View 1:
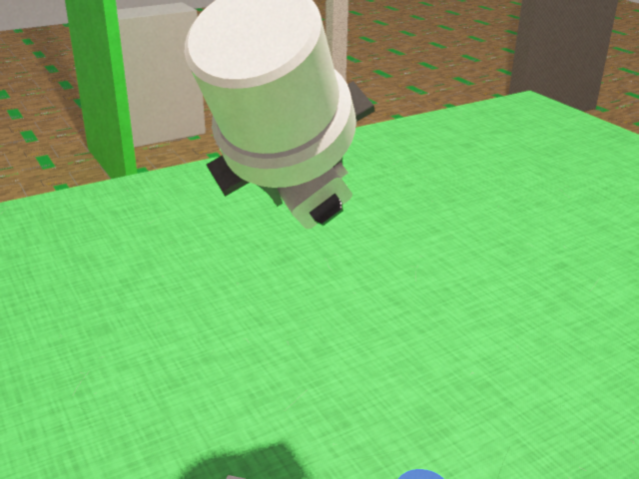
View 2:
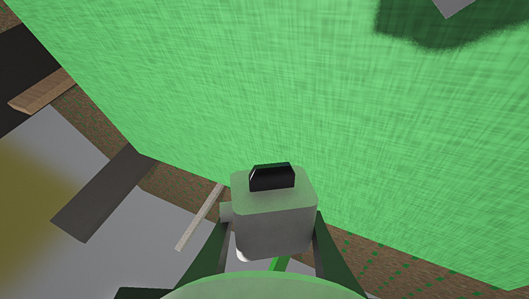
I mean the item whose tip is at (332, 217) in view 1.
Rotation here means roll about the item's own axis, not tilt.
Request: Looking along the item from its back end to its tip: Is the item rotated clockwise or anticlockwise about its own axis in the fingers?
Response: clockwise

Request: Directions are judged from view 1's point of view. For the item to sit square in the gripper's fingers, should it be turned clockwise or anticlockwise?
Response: clockwise

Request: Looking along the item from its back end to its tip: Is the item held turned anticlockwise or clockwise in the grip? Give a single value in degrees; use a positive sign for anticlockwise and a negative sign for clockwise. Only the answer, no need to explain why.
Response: -12

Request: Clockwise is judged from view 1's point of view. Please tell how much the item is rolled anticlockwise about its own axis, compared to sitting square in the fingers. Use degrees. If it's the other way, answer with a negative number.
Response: 12

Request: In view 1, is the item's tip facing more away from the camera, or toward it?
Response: toward
